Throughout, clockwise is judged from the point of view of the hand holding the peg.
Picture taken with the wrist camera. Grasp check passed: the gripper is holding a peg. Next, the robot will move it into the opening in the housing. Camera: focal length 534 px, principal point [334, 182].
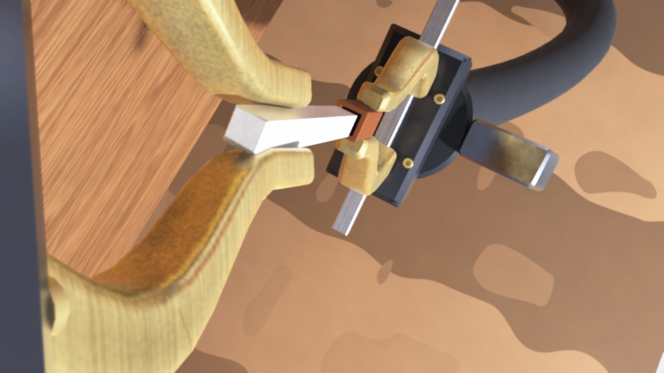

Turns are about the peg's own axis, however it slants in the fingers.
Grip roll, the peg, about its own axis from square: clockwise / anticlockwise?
Clockwise
